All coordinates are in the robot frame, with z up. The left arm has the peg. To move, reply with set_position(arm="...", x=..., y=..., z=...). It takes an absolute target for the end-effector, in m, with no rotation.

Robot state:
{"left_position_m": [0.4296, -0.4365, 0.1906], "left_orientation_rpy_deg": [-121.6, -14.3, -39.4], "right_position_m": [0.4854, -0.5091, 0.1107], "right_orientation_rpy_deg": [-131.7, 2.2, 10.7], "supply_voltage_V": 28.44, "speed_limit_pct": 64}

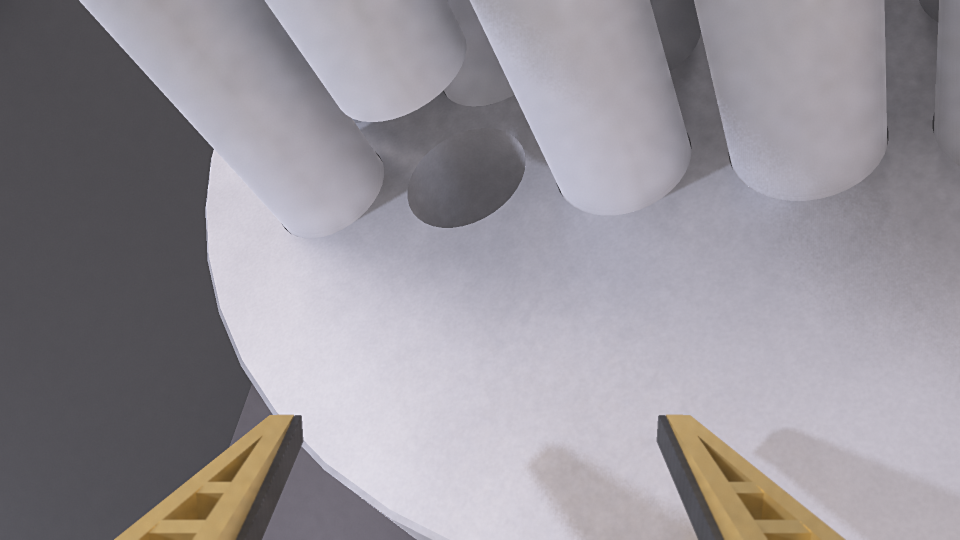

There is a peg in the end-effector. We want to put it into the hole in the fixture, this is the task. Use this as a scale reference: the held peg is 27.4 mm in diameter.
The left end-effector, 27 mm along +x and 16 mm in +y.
set_position(arm="left", x=0.4566, y=-0.4205, z=0.1906)
